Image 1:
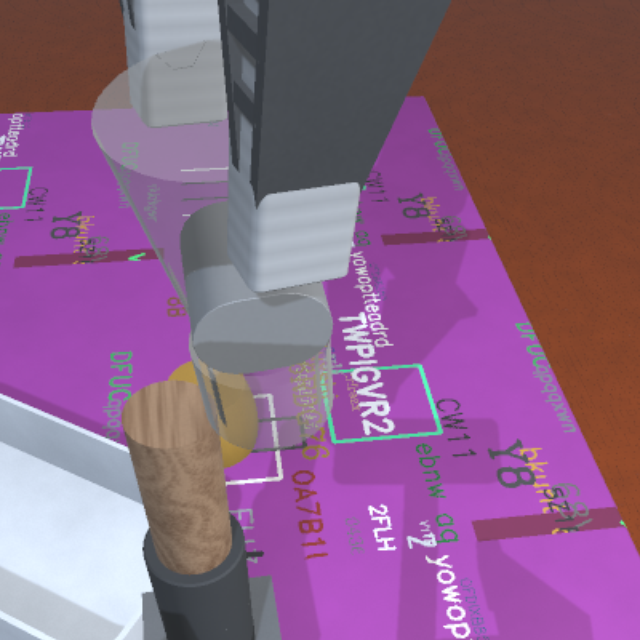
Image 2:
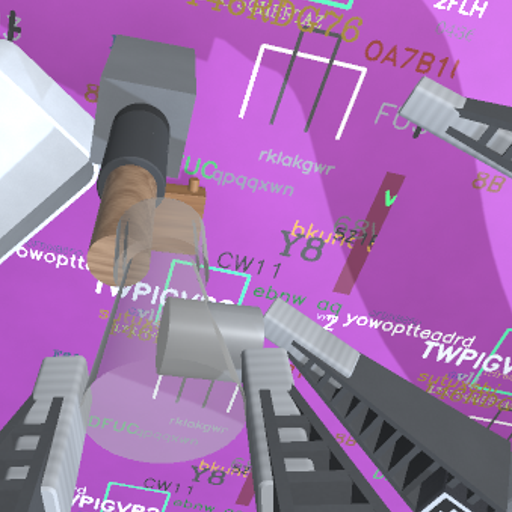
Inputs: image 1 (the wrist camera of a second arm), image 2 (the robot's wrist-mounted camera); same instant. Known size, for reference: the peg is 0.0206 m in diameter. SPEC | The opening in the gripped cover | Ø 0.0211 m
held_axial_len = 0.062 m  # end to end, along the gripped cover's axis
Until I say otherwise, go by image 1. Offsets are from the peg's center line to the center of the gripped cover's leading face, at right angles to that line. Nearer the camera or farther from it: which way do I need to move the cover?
Farther from it.

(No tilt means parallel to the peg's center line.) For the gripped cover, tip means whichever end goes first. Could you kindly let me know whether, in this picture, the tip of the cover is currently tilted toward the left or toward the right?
The tip is tilted toward the right.

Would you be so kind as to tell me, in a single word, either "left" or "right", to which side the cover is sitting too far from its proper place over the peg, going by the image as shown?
right

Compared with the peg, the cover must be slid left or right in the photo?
Left

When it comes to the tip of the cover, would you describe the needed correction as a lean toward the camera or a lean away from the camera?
Toward

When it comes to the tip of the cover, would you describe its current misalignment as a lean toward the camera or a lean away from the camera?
Away
